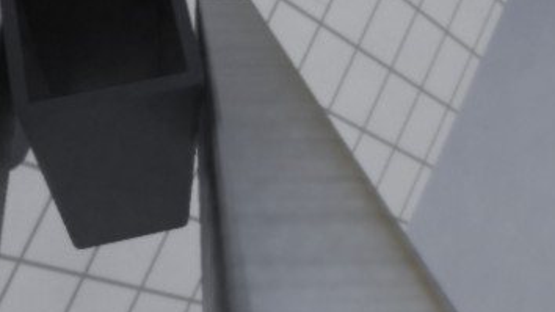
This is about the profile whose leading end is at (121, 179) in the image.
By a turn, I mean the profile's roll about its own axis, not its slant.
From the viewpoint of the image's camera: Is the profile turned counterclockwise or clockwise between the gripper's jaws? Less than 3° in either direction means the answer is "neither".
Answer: counterclockwise

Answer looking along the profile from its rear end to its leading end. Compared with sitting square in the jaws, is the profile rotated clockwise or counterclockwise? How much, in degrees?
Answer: counterclockwise, 11°
